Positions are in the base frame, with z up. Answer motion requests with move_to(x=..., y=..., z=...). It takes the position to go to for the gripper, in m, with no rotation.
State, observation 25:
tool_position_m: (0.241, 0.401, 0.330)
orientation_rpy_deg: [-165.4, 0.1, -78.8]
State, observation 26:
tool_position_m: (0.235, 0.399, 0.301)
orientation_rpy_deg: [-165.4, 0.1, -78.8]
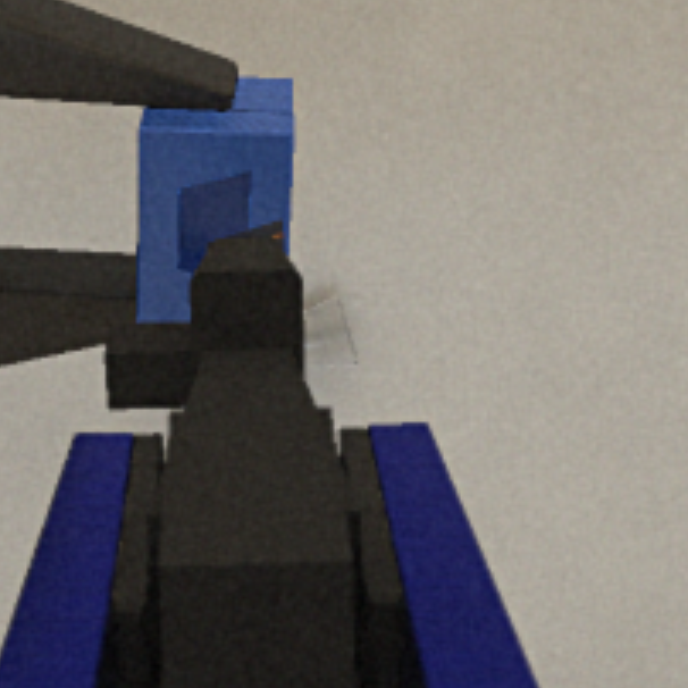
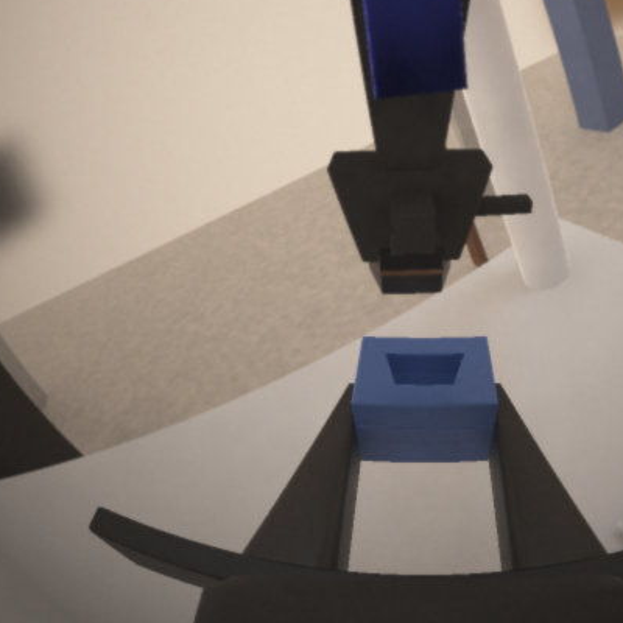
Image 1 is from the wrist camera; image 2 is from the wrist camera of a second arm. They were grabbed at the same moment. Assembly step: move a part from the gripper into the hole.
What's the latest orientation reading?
[-165.4, 0.1, -78.8]

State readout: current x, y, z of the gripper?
(0.235, 0.399, 0.301)
